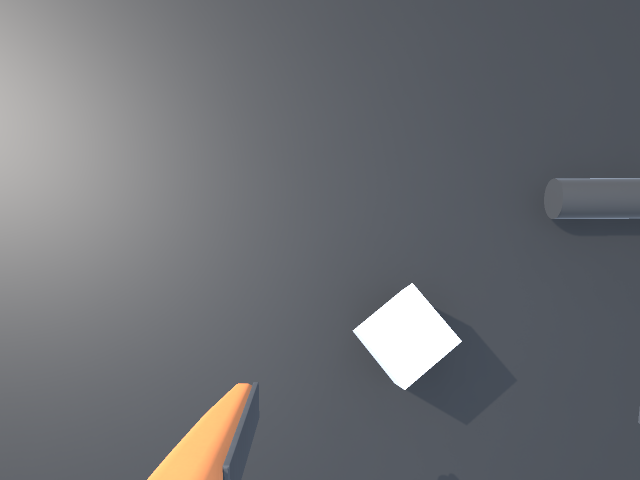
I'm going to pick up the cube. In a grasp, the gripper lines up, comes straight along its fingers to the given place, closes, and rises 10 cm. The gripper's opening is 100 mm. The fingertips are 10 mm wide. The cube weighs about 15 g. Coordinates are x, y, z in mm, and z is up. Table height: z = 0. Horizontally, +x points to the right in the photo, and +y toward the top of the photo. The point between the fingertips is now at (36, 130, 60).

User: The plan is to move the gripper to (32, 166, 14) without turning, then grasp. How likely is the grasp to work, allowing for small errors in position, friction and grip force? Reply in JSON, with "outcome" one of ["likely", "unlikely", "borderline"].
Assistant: {"outcome": "unlikely"}

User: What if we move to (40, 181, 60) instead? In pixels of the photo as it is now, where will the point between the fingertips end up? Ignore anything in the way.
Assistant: (451, 214)

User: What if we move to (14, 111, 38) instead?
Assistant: (359, 457)
